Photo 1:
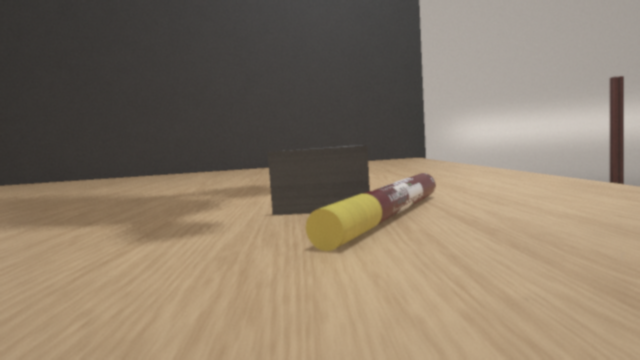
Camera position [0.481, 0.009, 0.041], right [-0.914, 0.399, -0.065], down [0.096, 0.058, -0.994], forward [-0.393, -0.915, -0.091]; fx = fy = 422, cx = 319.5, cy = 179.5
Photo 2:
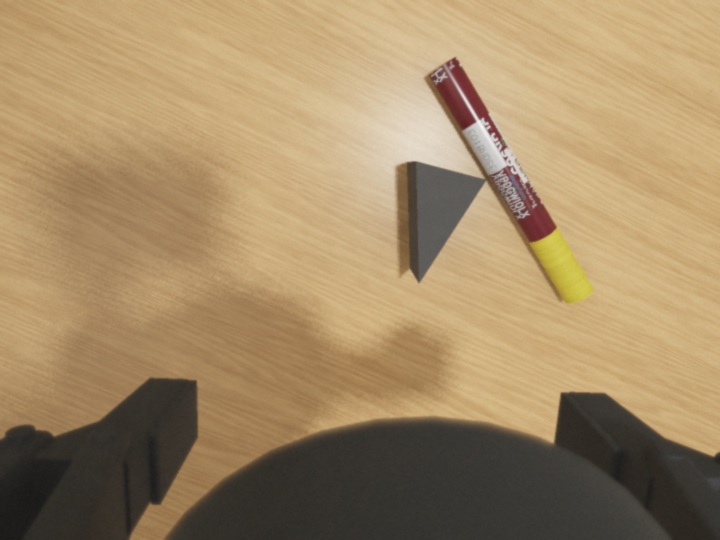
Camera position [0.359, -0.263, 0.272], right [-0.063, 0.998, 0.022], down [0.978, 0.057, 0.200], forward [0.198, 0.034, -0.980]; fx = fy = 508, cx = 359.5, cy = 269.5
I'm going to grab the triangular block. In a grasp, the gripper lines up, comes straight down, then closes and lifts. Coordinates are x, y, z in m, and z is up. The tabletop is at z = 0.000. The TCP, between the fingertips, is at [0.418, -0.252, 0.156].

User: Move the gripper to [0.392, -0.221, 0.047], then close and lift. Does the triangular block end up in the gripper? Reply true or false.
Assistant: false

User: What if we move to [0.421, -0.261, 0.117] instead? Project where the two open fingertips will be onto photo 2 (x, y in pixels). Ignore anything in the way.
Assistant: [205, 357] and [480, 366]

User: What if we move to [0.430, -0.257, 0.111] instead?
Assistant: [222, 377] and [484, 386]

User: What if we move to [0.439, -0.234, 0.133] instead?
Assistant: [282, 439] and [576, 448]

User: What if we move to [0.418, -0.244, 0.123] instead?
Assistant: [256, 359] and [539, 369]
